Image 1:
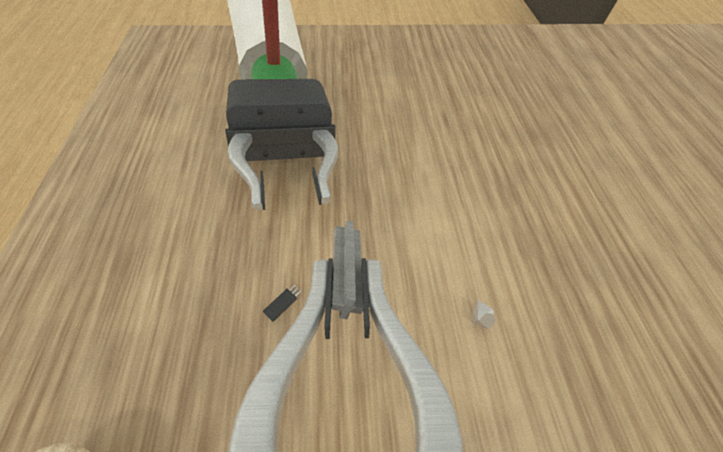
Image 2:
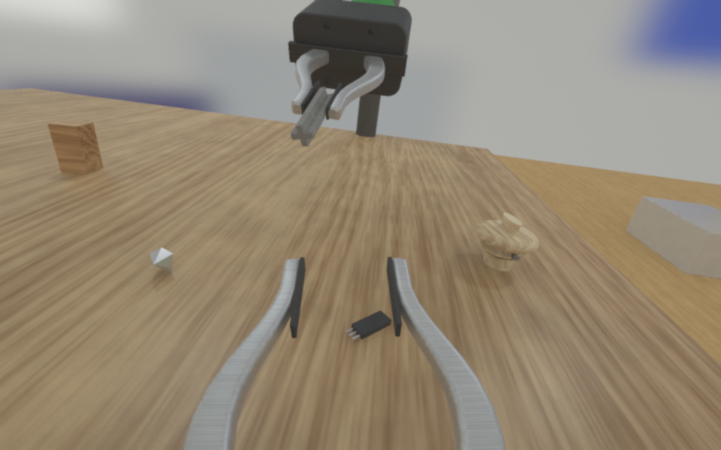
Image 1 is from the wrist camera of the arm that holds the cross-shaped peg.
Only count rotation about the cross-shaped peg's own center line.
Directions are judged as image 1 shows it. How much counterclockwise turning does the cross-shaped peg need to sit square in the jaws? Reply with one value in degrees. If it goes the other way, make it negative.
14
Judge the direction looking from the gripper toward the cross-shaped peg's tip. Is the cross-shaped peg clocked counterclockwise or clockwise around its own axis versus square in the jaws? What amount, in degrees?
Clockwise, 14 deg
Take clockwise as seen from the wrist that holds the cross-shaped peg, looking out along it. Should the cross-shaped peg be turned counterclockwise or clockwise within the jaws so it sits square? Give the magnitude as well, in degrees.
Counterclockwise, 14 deg
